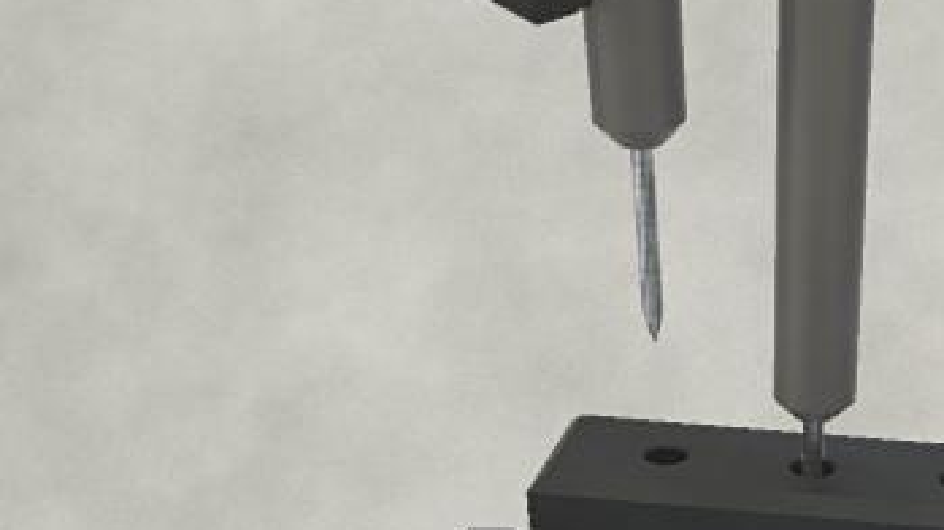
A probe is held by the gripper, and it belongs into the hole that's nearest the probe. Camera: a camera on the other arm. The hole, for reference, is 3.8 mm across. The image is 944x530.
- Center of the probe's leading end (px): [655, 342]
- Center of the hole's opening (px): [665, 454]
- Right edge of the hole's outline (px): [686, 453]
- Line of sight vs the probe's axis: 66 deg
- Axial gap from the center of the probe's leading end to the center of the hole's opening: 12.0 mm
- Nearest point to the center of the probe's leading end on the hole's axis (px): [662, 328]

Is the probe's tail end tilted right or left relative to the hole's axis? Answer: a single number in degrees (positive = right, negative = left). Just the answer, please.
-2

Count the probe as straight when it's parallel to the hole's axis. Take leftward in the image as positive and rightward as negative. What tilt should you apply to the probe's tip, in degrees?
2°

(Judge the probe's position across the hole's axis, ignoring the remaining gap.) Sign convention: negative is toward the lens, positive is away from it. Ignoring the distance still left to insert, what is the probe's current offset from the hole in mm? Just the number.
-2.9

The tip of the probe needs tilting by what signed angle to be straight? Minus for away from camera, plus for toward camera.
+2°

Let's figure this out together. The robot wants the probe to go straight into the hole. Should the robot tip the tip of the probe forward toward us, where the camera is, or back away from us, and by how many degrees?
Forward toward us, 2 degrees.
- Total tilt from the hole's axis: 3 deg
